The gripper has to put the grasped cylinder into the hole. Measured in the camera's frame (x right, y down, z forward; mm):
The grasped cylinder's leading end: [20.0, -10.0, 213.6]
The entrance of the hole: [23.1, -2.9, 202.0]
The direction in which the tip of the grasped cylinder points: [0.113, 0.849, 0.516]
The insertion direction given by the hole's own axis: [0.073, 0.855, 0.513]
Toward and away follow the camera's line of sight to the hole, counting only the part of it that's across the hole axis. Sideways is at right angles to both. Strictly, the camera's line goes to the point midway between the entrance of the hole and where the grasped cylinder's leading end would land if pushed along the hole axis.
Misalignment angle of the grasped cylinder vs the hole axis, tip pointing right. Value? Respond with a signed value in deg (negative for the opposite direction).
2.3
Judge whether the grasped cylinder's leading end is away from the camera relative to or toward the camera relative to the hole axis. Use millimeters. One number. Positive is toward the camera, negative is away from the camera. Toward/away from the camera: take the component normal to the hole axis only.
-13
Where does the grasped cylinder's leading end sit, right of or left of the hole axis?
Left
